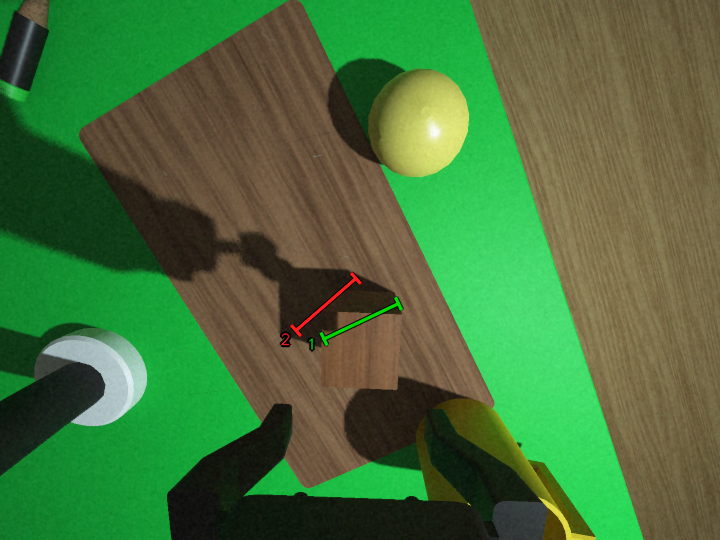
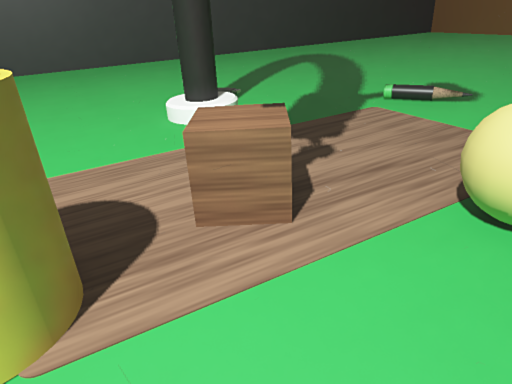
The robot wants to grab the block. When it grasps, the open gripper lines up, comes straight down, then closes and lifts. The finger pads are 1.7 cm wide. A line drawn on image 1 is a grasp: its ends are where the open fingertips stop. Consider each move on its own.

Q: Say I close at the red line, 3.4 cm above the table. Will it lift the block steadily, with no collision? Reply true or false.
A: false

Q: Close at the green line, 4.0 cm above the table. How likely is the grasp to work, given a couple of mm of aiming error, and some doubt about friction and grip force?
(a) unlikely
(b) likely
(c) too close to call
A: a
